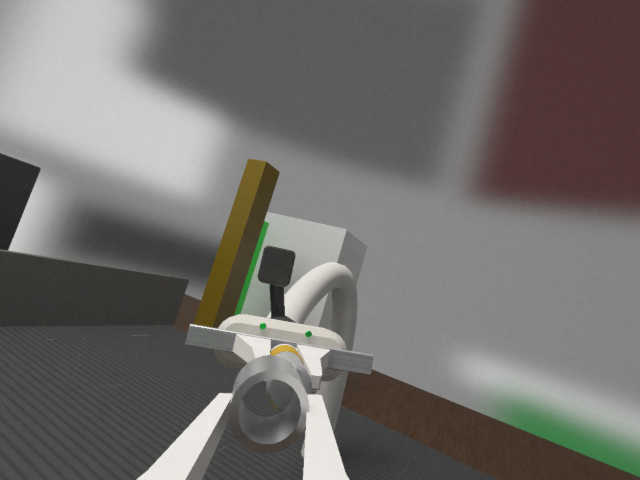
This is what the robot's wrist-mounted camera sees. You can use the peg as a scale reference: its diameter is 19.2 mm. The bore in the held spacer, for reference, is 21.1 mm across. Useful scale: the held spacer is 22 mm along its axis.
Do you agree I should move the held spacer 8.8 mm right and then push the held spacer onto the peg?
No. Swing the held spacer's tail end 3° left and 5° up in the image, pivoting on its leading end. Then make that move, and guide it straight on.
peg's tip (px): (289, 388)
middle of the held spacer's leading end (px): (267, 389)
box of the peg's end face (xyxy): [269, 367, 309, 409]
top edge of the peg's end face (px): (289, 367)
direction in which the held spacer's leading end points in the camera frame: [-0.18, 0.09, 0.98]
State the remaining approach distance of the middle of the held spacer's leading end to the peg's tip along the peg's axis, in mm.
Unclear when looking along the axis: roughly 0 to 11 mm. A look from the side would help.
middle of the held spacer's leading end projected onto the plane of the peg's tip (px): (268, 388)
